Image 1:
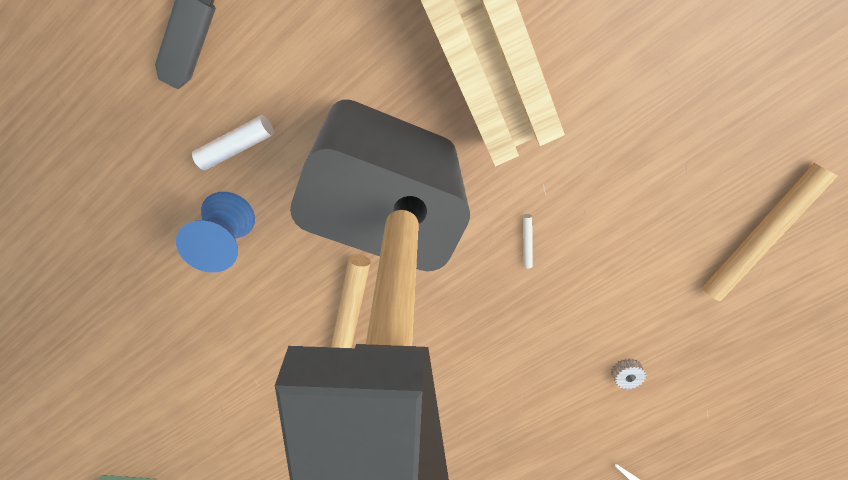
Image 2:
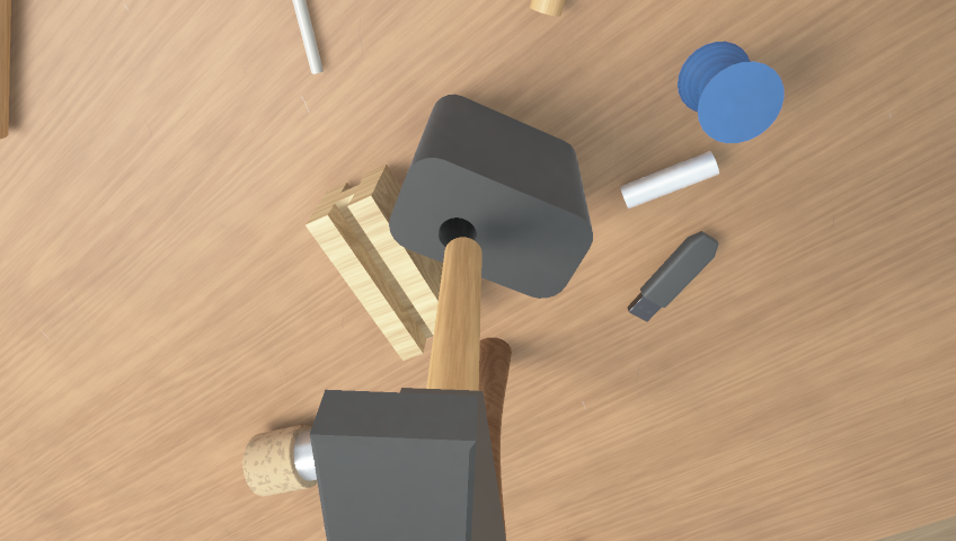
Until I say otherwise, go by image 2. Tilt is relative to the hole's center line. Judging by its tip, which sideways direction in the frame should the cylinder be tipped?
Right
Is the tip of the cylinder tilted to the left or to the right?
The tip is tilted to the left.
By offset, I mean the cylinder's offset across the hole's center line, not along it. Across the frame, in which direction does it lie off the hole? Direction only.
right
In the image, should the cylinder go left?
Yes
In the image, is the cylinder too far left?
No
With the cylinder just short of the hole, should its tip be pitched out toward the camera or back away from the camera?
Out toward the camera
